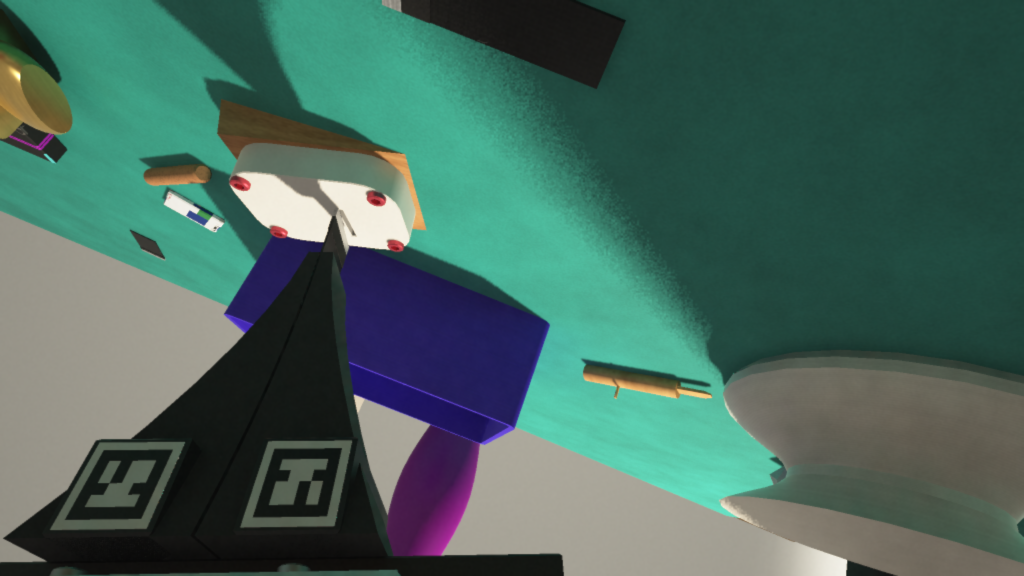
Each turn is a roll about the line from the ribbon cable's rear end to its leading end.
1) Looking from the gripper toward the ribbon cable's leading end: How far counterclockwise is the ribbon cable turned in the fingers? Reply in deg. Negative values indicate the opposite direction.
0
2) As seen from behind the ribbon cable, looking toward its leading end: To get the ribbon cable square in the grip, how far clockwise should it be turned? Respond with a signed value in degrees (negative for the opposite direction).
0
